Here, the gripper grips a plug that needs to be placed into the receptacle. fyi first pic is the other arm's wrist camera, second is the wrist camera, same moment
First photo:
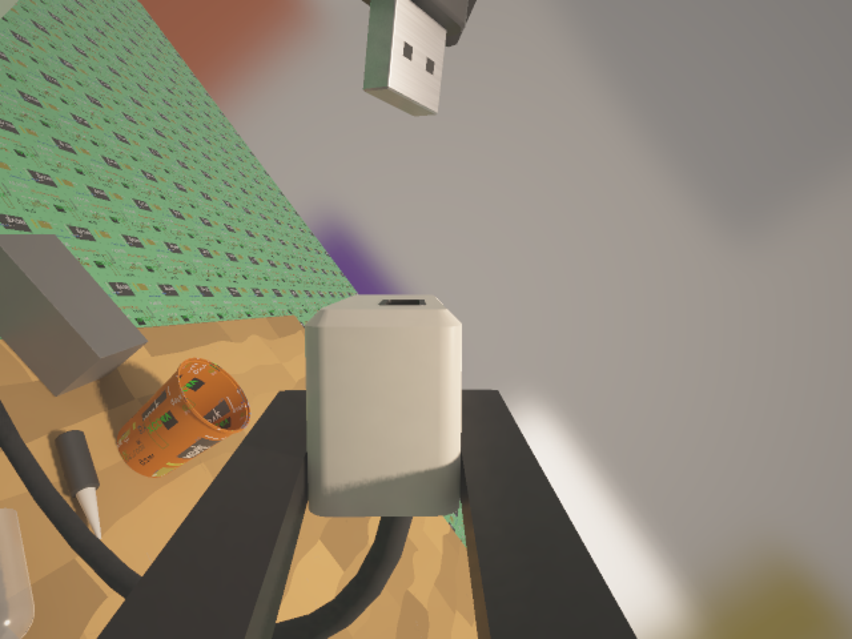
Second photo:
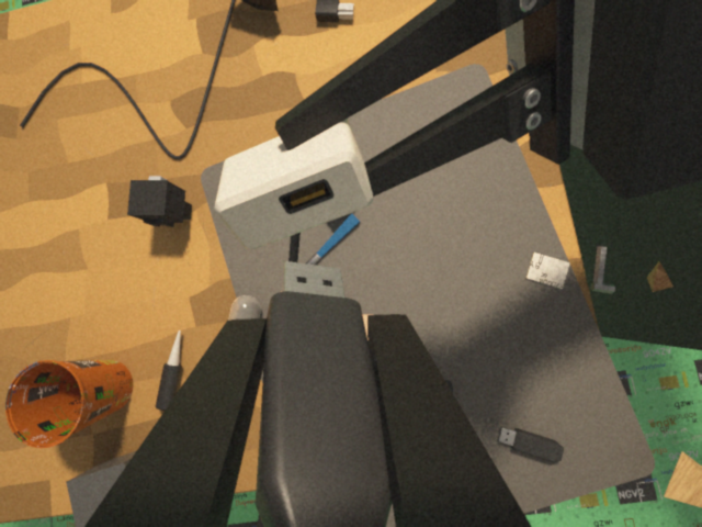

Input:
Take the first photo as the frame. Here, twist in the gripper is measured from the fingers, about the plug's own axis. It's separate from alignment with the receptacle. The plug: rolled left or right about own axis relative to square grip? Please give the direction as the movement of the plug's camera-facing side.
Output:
left
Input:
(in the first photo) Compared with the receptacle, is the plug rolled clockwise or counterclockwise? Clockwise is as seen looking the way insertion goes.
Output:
clockwise
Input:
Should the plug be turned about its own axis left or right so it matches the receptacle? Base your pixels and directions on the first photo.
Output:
right
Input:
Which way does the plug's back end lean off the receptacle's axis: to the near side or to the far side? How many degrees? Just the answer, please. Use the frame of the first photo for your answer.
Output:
2.8 degrees to the near side
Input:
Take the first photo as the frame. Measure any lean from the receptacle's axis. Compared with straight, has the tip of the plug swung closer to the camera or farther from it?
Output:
farther
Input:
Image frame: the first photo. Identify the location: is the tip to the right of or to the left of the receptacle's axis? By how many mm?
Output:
0.1 mm left
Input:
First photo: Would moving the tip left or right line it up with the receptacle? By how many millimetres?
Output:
0.1 mm right
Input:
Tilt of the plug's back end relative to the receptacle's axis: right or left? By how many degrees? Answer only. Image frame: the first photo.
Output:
5.9 degrees right
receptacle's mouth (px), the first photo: (402, 302)
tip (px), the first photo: (402, 103)
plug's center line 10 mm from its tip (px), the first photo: (409, 28)
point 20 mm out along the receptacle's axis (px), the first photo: (402, 162)
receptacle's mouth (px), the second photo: (306, 197)
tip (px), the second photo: (311, 272)
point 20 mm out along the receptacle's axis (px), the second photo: (309, 247)
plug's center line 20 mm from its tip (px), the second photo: (316, 343)
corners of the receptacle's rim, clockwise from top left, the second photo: (281, 198), (324, 181), (331, 195), (289, 211)
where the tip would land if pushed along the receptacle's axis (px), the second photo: (306, 197)
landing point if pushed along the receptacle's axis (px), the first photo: (402, 302)
